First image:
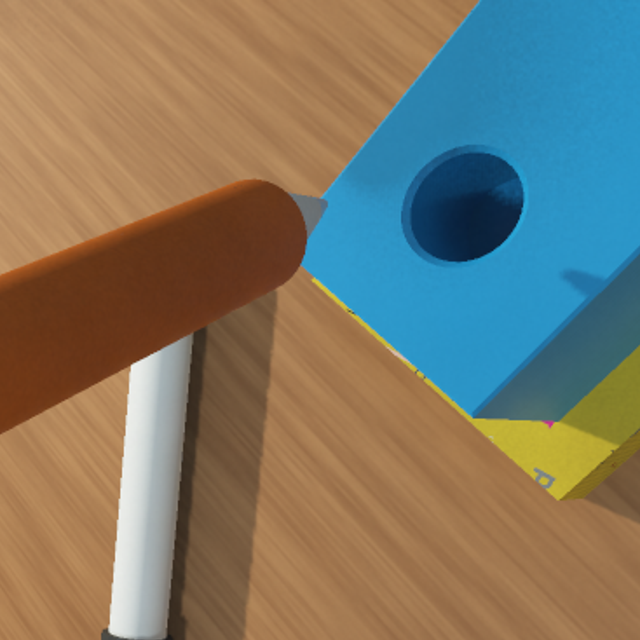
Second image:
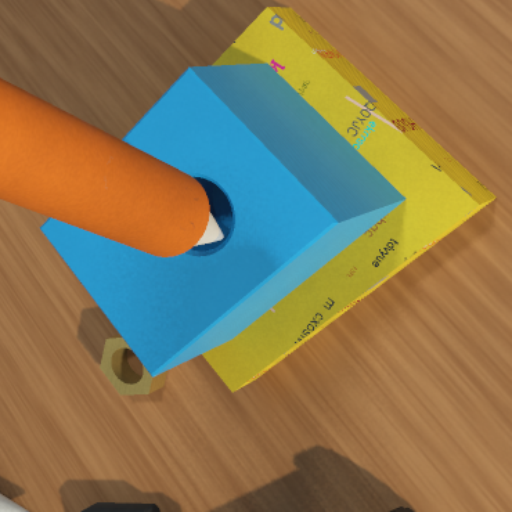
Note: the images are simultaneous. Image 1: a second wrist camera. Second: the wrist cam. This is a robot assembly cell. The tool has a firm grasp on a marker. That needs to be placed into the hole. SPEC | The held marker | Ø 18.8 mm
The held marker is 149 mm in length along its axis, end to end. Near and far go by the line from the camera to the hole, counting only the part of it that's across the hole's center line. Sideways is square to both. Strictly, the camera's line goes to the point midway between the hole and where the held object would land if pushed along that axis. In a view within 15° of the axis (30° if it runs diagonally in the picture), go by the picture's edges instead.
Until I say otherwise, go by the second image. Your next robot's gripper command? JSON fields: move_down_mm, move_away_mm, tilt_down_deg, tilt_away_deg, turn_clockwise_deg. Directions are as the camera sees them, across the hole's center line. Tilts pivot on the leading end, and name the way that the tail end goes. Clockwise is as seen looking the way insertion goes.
{"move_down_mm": -6.7, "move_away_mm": 15.0, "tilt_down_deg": 18, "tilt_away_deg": 8, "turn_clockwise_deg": 0}
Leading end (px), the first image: (323,204)
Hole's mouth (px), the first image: (462,206)
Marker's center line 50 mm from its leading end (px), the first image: (175,272)
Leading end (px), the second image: (219,236)
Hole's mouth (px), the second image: (194,214)
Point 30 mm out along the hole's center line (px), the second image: (132,230)
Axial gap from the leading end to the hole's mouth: 19.8 mm
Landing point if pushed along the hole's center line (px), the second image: (257,224)
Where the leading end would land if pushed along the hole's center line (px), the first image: (371,218)
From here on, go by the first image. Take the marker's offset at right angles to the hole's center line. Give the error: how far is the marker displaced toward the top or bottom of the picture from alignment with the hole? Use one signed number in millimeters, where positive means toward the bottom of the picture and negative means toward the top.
+6.7 mm
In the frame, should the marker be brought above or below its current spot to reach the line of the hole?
Above
